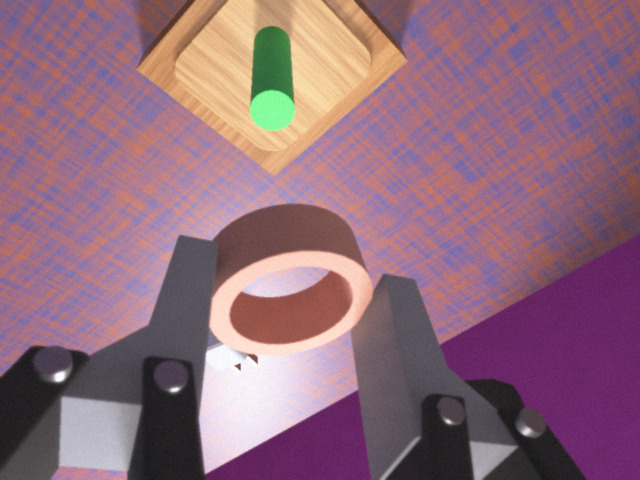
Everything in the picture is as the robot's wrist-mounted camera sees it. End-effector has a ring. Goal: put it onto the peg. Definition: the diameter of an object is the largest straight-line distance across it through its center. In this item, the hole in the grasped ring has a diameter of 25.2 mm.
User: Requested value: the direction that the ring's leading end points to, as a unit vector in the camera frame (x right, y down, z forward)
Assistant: [-0.22, -0.71, 0.67]
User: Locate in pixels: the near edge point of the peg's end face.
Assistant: (272, 90)
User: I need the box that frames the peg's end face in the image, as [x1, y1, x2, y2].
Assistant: [249, 90, 294, 130]
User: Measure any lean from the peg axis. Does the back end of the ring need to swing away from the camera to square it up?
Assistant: No
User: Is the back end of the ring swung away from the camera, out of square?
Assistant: Yes
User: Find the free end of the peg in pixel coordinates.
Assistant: (272, 111)
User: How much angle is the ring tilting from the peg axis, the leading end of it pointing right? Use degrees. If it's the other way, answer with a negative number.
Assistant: -9
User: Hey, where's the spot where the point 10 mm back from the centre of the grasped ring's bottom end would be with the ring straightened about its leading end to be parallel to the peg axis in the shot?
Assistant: (282, 294)
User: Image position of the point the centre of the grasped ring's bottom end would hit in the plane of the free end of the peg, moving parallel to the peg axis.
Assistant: (278, 108)
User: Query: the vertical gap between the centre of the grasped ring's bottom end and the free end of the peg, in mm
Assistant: 65.4 mm
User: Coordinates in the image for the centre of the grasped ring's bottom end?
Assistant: (281, 260)
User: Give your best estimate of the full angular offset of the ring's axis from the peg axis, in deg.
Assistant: 10°
